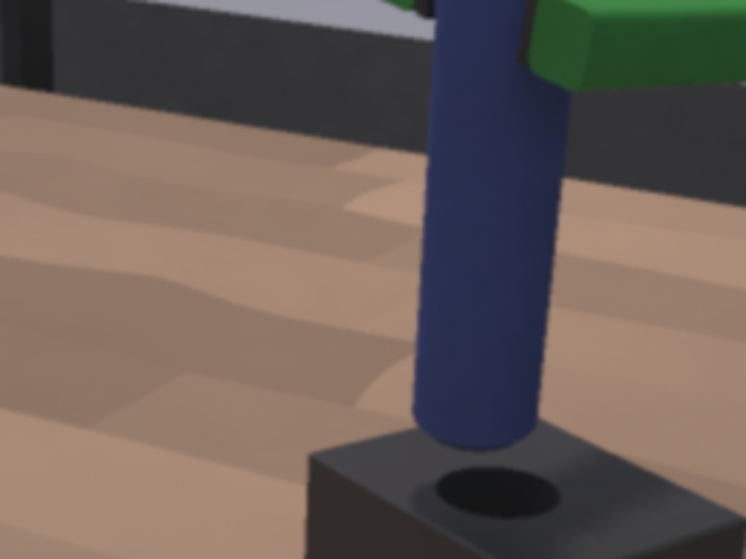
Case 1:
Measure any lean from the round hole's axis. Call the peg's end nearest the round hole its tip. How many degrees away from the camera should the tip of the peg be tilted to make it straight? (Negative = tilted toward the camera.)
-8°

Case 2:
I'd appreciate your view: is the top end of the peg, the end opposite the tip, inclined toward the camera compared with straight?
Yes

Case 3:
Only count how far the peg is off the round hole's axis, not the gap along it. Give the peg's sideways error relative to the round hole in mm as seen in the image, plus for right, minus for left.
-4.2 mm
